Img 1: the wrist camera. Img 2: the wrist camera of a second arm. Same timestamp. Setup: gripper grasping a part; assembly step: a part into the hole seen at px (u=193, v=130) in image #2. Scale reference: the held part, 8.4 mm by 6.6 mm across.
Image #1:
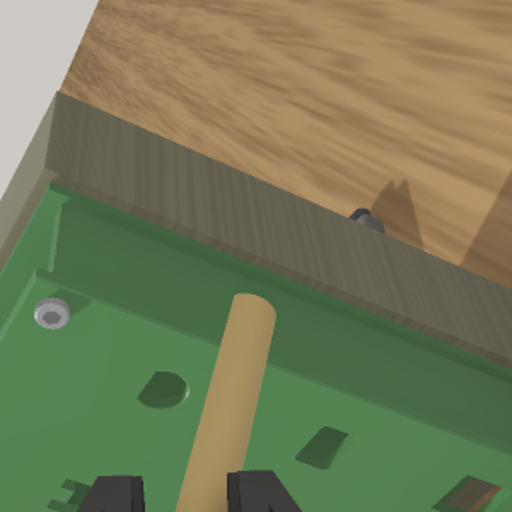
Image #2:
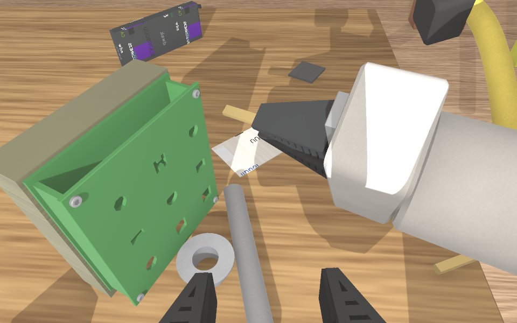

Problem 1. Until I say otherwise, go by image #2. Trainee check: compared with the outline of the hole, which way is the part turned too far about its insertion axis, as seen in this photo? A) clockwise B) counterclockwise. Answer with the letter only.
B

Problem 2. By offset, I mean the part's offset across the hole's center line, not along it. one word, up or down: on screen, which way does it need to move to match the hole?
down

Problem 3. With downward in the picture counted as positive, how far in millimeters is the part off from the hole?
-22 mm

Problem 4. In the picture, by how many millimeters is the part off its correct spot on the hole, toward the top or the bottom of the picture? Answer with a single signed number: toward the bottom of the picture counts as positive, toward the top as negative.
-22 mm

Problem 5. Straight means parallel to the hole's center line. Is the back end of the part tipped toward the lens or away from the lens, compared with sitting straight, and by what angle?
Toward the lens, 17°

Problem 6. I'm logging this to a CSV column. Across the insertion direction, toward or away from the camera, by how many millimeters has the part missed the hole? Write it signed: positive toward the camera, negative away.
-21

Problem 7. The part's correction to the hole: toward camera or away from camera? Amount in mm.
Toward camera, 21 mm.
